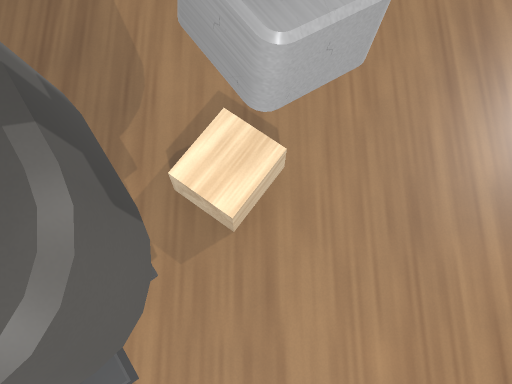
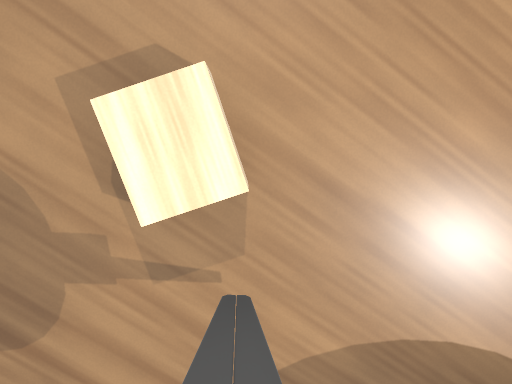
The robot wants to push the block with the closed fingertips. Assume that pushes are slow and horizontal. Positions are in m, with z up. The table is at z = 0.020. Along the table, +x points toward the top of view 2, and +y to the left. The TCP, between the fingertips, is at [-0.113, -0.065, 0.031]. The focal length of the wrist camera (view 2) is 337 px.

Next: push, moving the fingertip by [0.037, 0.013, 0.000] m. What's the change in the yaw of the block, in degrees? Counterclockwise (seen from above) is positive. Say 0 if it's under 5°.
0
